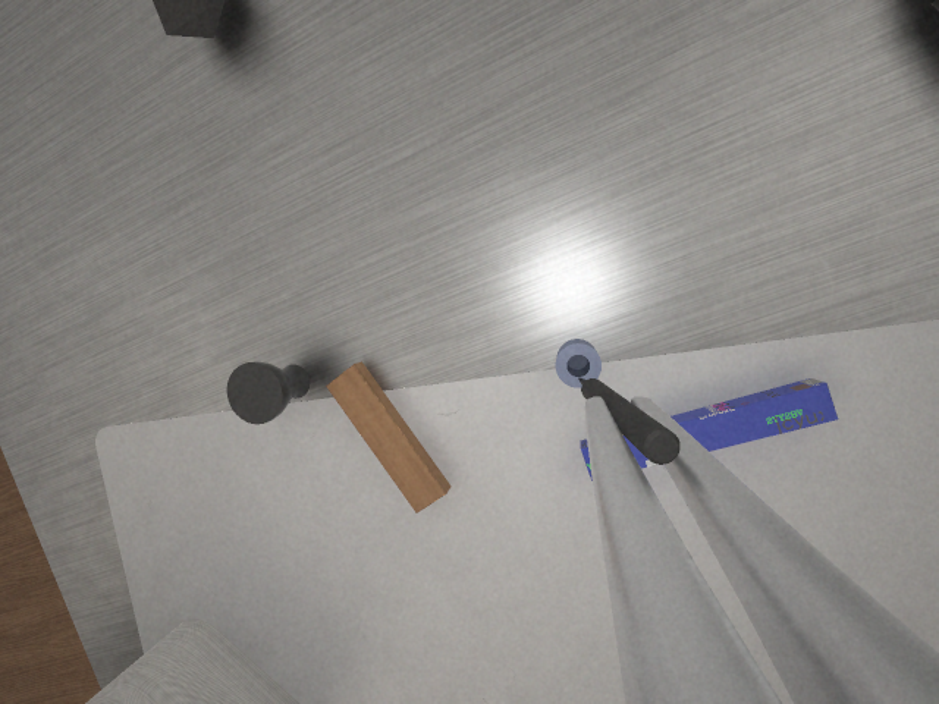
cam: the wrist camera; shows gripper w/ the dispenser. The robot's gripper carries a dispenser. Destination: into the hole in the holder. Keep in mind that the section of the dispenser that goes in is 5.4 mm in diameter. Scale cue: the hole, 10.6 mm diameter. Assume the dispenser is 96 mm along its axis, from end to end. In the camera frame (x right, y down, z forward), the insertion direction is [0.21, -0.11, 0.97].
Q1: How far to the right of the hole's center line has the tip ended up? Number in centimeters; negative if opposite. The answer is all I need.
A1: 0.0
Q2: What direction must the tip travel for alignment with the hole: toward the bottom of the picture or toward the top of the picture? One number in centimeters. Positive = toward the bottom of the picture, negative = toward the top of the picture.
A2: -0.5
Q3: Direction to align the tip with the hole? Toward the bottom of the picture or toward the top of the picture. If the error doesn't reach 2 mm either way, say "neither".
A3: up
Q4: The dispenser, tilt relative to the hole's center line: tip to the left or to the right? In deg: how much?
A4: 11 degrees left
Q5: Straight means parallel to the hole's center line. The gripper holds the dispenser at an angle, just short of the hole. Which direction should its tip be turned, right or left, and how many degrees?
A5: Right, 11 degrees
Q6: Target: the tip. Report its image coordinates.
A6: (579, 378)
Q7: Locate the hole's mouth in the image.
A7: (578, 365)
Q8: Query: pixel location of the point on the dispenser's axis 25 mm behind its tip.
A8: (592, 389)
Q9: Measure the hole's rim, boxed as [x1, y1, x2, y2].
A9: [566, 354, 590, 377]
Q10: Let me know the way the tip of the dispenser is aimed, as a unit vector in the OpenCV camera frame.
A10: [0.02, -0.12, 0.99]
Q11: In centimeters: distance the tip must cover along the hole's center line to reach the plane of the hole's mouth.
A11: Can't tell exactly when looking along the axis: roughly 0 to 2.2 cm. A side view would help.
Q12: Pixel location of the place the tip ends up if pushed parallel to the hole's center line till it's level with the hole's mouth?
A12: (579, 376)
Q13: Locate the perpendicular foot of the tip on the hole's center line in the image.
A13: (578, 367)
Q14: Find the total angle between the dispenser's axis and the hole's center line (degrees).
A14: 11
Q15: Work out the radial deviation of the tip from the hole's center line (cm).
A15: 0.5
